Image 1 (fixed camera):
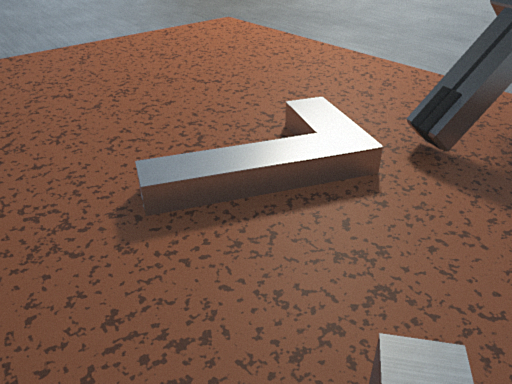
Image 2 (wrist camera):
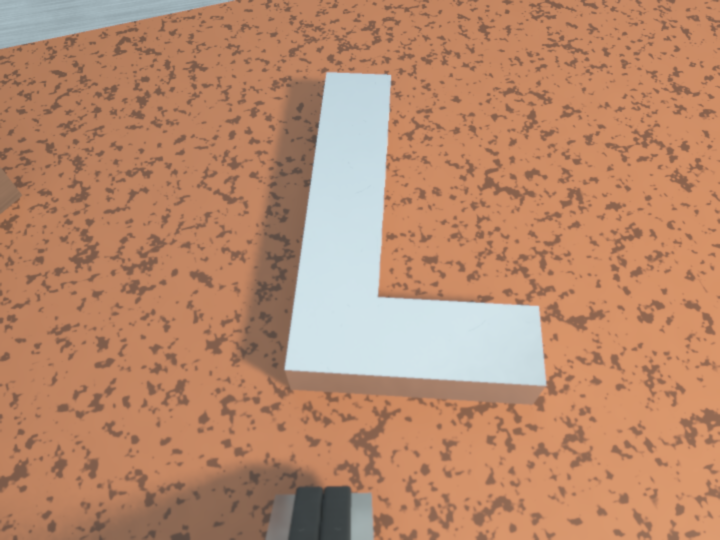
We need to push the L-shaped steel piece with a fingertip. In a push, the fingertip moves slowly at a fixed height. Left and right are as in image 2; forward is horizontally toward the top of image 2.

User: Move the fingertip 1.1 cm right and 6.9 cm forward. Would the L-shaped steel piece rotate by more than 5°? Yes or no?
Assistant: No
